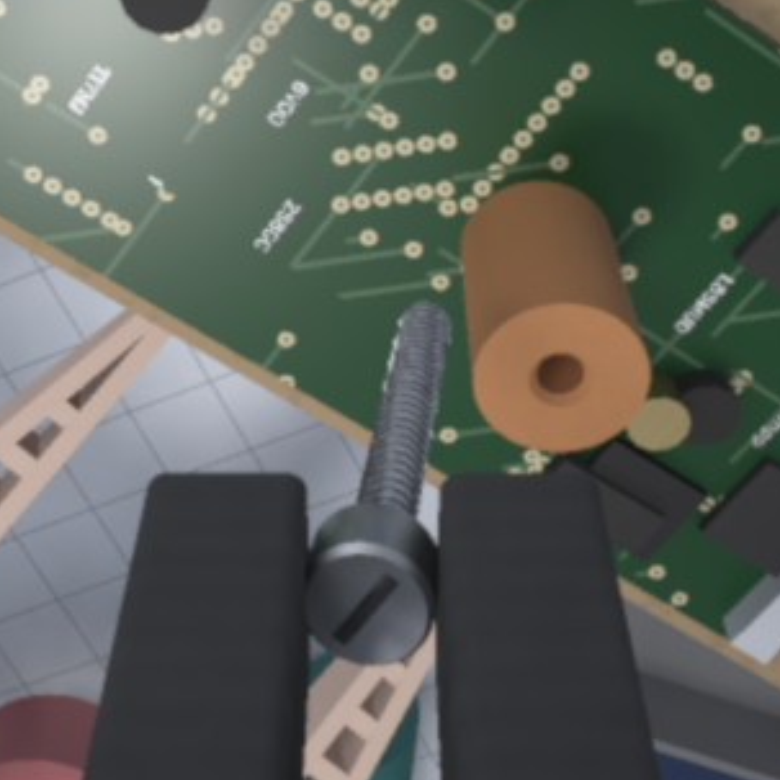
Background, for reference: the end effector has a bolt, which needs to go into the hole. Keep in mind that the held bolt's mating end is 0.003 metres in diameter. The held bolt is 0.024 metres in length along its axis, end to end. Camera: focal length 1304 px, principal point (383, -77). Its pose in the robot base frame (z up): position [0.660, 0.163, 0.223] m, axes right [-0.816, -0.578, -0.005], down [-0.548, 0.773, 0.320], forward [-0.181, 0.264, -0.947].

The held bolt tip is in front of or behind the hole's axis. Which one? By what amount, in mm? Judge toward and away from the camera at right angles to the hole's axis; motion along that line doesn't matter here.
11.7 mm in front

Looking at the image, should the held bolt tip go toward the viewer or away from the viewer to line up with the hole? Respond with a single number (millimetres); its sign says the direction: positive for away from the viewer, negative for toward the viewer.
11.7

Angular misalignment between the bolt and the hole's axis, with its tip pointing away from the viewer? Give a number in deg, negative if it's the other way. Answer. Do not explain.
9.1

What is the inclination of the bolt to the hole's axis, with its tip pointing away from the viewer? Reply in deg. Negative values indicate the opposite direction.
9.1

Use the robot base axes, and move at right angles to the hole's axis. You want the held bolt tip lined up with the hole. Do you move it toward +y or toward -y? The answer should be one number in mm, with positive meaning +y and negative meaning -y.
3.1

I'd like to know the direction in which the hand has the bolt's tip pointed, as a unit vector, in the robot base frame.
[-0.19, 0.04, -0.98]

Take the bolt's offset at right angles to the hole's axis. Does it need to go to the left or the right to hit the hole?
right

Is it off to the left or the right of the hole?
left

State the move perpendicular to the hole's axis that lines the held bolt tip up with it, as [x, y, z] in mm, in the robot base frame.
[-13.8, 3.1, 0.0]

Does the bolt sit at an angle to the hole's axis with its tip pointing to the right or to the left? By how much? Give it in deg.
6.3° right

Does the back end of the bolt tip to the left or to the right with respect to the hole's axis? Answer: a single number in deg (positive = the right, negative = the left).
-6.3

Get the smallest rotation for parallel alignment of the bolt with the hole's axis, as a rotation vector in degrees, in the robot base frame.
[-2, -11, 0]
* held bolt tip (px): (426, 323)
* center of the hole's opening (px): (561, 379)
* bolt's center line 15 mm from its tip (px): (394, 473)
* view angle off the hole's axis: 38.5°
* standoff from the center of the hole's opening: 8.5 mm
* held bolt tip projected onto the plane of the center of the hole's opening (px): (422, 244)
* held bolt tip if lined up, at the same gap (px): (578, 468)
